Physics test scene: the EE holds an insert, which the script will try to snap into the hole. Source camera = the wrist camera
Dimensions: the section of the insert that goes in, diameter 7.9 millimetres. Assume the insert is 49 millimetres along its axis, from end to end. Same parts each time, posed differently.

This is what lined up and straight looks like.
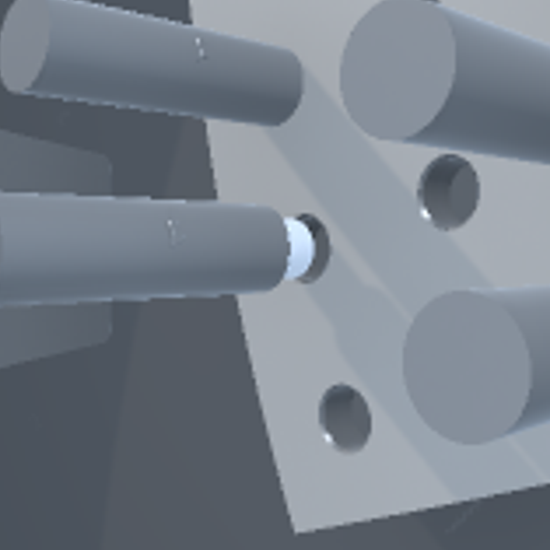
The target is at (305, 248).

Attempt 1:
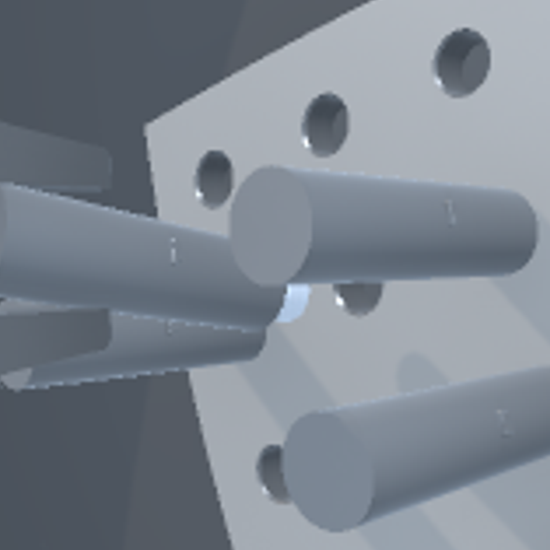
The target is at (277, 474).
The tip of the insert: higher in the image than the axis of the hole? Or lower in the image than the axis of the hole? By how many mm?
25.3 mm higher
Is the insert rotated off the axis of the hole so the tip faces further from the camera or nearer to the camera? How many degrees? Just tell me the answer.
3° further
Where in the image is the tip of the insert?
(288, 293)

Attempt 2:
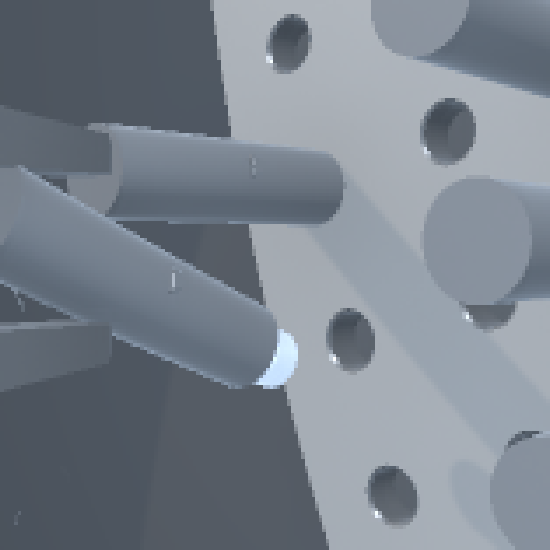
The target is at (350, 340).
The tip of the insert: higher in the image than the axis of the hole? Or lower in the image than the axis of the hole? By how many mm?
1.3 mm lower
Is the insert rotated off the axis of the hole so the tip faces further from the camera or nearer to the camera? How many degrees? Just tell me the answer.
4° further
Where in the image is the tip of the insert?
(275, 360)

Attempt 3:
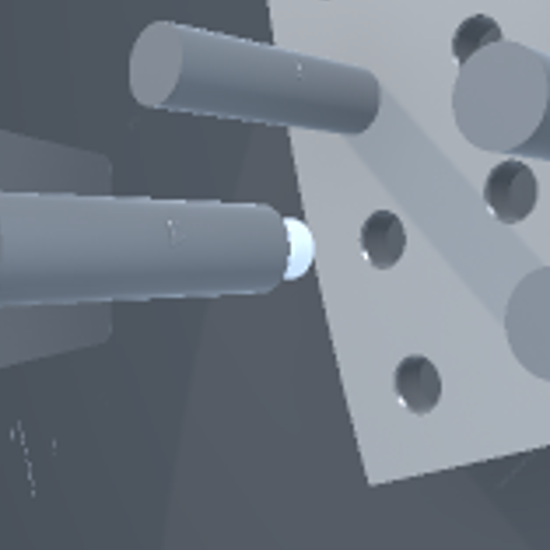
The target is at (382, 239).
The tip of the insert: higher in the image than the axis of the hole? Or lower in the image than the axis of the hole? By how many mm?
1.4 mm lower
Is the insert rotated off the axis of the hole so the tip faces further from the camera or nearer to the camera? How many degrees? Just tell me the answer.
0°
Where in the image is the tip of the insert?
(293, 248)

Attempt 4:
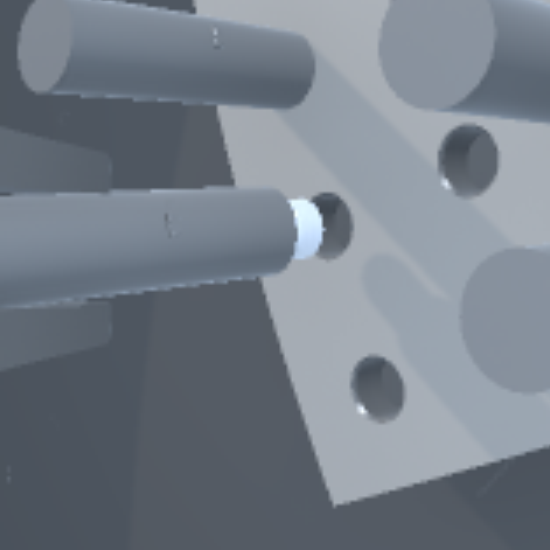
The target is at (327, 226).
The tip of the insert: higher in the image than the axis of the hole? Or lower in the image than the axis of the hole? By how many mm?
0.1 mm lower
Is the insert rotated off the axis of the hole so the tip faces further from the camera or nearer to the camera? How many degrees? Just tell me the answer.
5° nearer
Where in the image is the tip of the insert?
(303, 228)

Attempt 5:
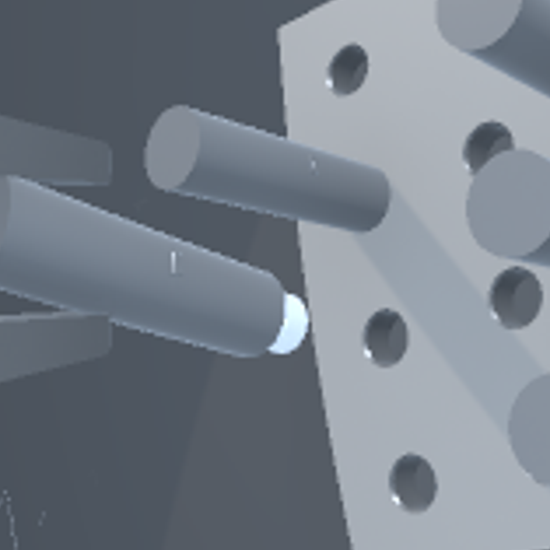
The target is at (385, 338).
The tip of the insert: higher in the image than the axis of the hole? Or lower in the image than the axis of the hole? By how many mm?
0.8 mm higher
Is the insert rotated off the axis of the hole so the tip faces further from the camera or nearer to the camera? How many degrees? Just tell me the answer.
0°
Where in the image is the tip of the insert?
(286, 324)
